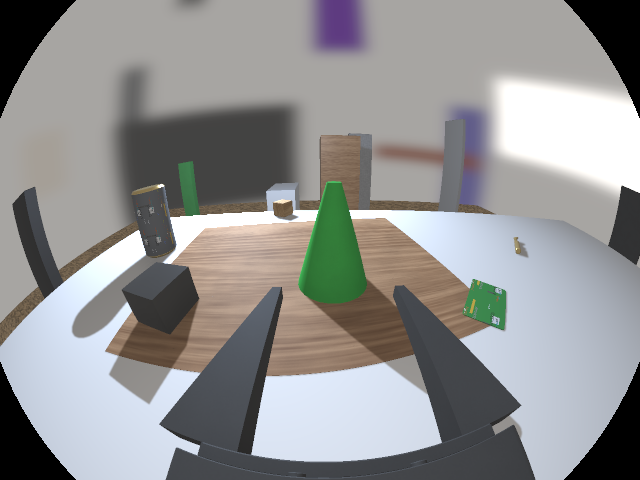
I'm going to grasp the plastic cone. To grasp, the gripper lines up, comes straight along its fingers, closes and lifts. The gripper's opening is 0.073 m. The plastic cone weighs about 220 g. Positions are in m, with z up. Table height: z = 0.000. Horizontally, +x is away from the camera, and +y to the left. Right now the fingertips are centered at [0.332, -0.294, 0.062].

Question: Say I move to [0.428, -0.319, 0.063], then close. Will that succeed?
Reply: No
